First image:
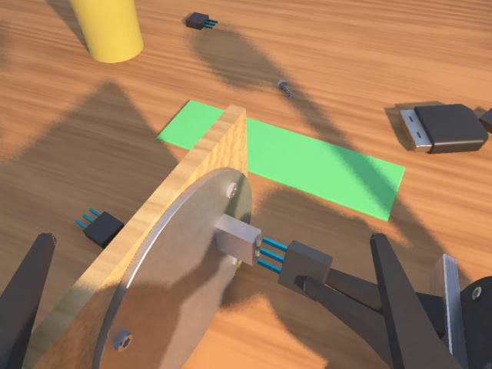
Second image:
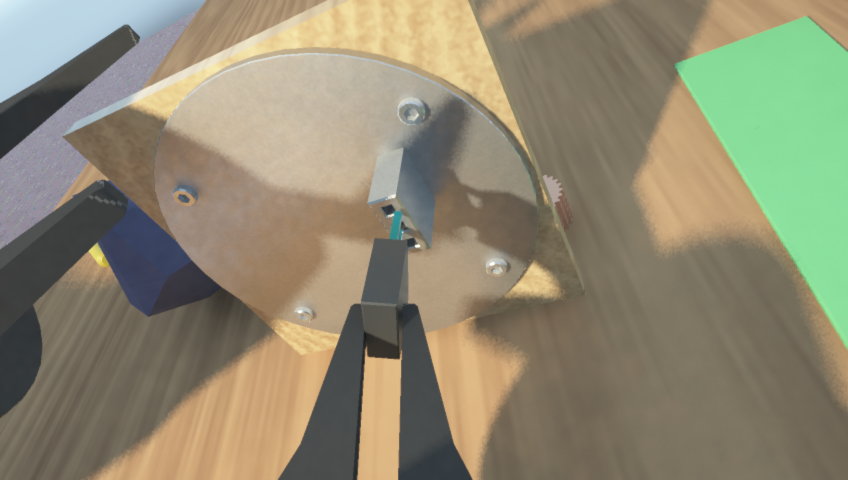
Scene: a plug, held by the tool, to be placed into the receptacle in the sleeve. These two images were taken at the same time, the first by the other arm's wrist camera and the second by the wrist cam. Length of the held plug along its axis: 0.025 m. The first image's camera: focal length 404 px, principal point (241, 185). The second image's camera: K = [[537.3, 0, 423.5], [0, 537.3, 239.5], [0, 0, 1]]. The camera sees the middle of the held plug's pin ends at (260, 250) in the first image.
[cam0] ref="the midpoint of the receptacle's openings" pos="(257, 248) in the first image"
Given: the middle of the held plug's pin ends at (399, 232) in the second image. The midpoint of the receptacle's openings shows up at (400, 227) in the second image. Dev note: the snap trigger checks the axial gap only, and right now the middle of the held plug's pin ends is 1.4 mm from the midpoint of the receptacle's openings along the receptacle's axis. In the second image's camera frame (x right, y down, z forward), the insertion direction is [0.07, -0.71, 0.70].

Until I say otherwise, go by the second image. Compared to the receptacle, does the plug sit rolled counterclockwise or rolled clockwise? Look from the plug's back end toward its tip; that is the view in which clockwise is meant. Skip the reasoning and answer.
Clockwise
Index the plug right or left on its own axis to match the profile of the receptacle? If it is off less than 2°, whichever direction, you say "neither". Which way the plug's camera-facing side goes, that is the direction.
Left
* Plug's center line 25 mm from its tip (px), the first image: (323, 279)
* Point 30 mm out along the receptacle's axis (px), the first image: (333, 284)
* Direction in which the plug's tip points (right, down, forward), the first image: [-0.87, -0.35, 0.35]
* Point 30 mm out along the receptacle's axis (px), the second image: (382, 350)
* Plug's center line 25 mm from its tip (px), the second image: (381, 331)
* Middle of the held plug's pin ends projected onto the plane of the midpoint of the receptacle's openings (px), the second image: (399, 227)
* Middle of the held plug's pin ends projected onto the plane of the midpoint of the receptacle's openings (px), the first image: (257, 248)
